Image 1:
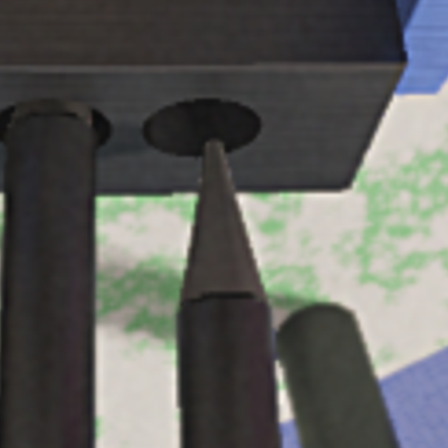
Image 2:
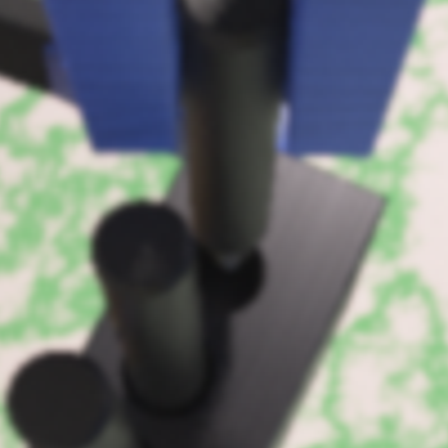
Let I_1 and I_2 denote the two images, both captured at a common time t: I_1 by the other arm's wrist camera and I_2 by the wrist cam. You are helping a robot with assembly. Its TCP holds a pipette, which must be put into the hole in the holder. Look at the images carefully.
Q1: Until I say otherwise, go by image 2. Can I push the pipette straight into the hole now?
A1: Yes. It's lined up and straight, so guide it straight in.
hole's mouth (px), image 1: (201, 129)
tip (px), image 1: (213, 144)
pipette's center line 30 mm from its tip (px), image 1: (227, 395)
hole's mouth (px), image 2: (220, 270)
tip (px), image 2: (229, 262)
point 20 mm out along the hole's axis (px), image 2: (219, 229)
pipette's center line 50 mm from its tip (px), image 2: (231, 133)
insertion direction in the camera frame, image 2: [0.00, 0.48, 0.88]
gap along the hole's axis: 1.6 mm
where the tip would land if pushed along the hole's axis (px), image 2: (229, 265)
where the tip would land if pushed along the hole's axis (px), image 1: (212, 133)
